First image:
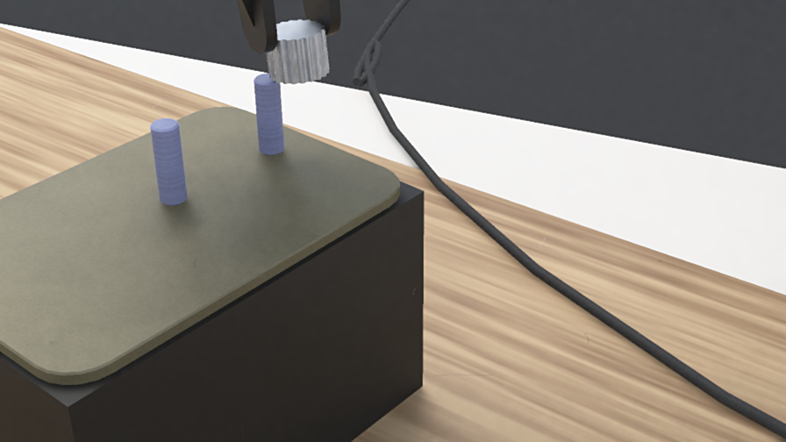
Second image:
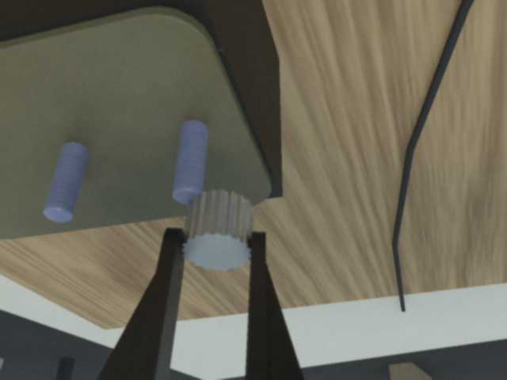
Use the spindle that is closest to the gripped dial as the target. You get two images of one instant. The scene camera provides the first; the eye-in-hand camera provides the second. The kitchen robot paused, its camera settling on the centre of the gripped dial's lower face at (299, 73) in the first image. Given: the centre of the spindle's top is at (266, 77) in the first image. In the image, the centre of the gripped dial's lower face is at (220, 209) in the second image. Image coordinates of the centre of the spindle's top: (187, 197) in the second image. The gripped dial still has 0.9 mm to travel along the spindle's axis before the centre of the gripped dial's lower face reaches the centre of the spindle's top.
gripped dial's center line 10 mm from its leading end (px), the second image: (217, 242)

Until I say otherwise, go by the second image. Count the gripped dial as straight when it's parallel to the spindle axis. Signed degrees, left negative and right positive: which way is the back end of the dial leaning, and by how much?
-2°
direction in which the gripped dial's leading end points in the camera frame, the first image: [0.07, 0.88, 0.47]
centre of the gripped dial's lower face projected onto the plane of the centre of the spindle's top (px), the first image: (299, 76)

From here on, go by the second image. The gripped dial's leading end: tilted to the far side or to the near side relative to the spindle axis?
far side
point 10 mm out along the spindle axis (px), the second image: (183, 232)

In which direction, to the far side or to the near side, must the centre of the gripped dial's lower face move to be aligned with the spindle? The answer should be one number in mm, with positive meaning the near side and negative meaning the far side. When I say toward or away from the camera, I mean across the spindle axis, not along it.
3.2

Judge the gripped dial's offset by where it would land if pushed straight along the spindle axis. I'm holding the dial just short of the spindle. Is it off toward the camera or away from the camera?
It's off away from the camera.
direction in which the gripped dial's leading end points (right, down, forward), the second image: [0.03, -0.78, 0.63]
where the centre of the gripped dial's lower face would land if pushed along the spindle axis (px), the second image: (221, 207)
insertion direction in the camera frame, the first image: [0.01, 0.85, 0.52]
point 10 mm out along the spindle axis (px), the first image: (264, 45)
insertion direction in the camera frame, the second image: [0.01, -0.83, 0.56]
